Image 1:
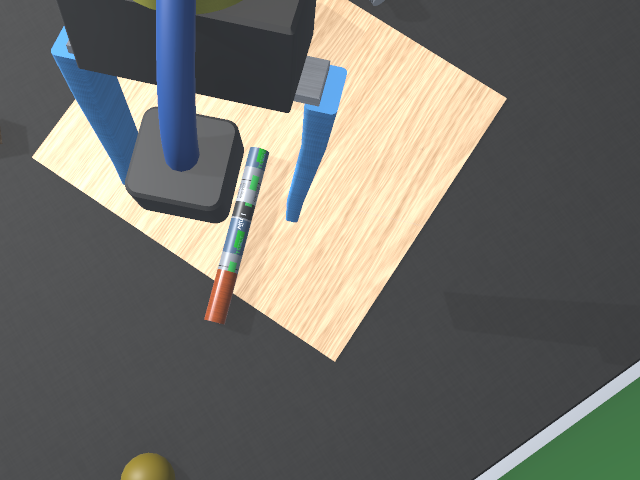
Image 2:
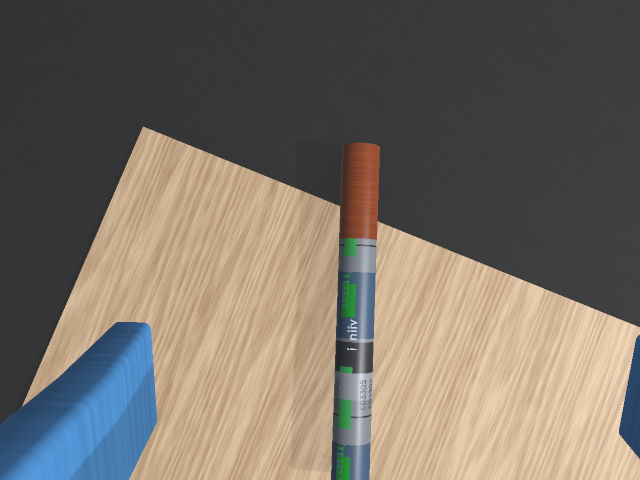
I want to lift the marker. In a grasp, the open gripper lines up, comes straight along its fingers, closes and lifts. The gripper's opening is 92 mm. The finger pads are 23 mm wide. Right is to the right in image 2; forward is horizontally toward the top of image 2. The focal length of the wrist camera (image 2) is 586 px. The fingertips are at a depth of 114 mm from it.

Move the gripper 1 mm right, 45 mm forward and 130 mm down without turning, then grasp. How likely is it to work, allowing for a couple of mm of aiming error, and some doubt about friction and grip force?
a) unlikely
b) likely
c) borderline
c

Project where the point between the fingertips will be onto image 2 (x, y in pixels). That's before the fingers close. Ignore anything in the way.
(356, 217)

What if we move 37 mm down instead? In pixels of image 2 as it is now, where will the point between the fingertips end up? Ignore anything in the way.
(373, 355)

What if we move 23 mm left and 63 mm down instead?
(290, 344)

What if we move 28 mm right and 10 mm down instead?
(516, 372)

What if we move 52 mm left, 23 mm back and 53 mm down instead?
(186, 430)

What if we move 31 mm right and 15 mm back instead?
(552, 458)

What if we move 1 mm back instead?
(390, 387)
